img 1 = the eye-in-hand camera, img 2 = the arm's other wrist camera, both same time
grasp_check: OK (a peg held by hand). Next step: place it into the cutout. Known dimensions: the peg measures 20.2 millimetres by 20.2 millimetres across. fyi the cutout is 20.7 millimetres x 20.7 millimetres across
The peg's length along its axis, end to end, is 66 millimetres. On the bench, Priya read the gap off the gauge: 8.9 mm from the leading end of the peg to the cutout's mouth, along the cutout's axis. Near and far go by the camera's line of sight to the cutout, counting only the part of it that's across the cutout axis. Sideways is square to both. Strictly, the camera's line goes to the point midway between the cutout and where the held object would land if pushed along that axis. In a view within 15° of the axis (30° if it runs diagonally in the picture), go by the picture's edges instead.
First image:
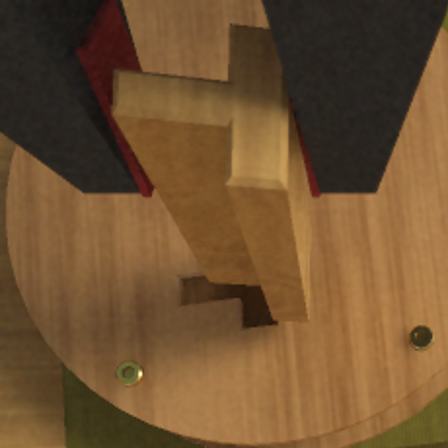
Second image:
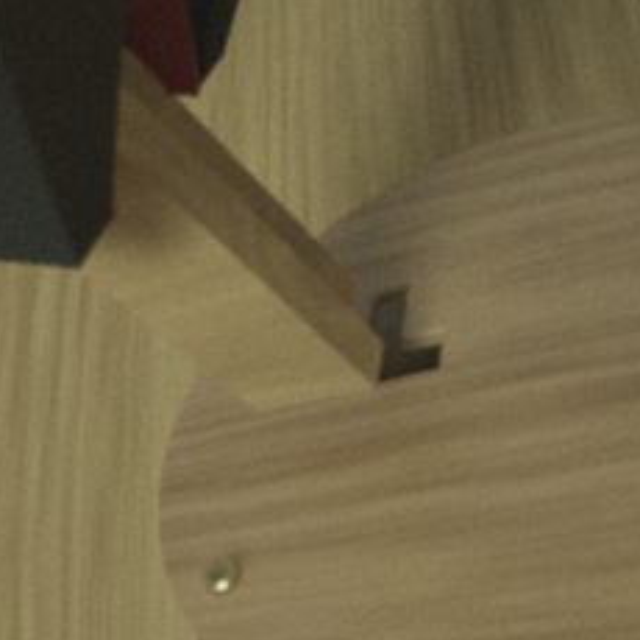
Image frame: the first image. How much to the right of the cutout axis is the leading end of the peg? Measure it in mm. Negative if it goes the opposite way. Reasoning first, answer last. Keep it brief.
Tip at (261, 273), cutout at (225, 284)
Gap along the axis ≈ 8.9 mm
Pushed straight in, it lands at (272, 290)
Its miss has a component of 47.1 px right
Scale that way ≈ 4.46 px/mm
Offset = 47.1 / 4.46 = 10.6 mm
Final answer: +10.6

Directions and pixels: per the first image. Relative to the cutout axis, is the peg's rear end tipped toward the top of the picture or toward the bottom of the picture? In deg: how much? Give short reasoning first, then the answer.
Tip at (261, 273)
50 mm back along its center line: (222, 160)
If it were straight, that would be at (157, 127)
The difference has a component of 28.2 px toward the bottom of the picture
At about 6.58 px/mm, that's 28.2 / 6.58 = 4.3 mm
Its rear end leans asin(4.3 / 50) = 5° that way, so its tip points toward the top of the picture
Final answer: 5° down

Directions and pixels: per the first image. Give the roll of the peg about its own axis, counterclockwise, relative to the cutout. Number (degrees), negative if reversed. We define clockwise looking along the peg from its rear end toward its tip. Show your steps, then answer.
Across its tip, its midline runs from (215, 270) to (305, 276)
Matched to the cutout, that would run from (215, 276) to (305, 271)
So it's rolled about 7° clockwise
Final answer: -7
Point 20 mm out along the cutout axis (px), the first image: (190, 244)
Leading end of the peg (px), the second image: (331, 344)
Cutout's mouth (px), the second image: (381, 333)
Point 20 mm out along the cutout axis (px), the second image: (323, 237)
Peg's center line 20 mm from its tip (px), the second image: (245, 263)
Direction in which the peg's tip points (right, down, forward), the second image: [0.51, 0.40, 0.76]
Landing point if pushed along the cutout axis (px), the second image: (357, 384)
